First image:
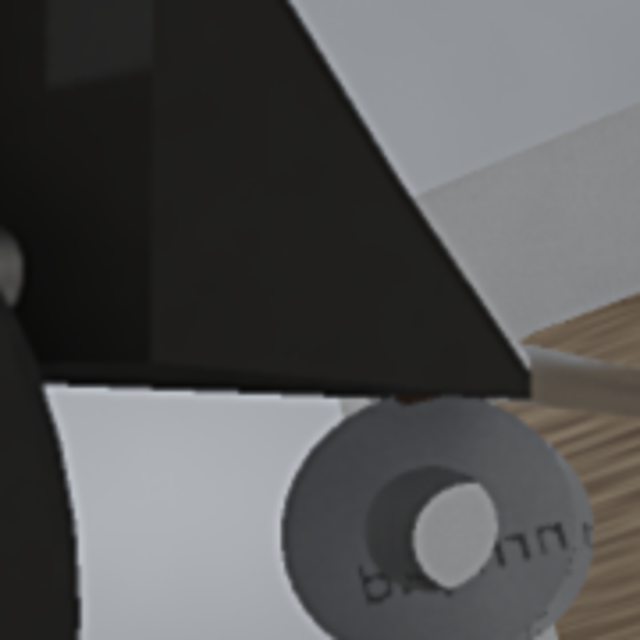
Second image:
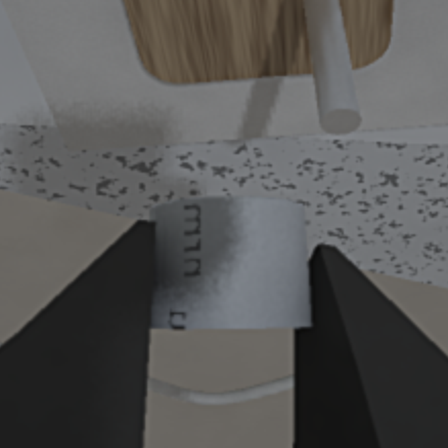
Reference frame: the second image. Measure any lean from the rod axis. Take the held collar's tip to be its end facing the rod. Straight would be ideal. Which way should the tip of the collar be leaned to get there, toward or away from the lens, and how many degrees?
Away from the lens, 24°
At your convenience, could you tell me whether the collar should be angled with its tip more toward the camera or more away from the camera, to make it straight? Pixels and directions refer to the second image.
Away
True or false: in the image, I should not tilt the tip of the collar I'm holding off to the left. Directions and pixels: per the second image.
False
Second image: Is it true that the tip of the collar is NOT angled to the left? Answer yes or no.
yes
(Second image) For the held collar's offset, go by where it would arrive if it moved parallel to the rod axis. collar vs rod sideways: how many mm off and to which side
20.1 mm, left
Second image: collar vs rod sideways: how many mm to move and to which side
20.1 mm, right
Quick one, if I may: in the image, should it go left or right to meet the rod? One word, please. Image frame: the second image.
right
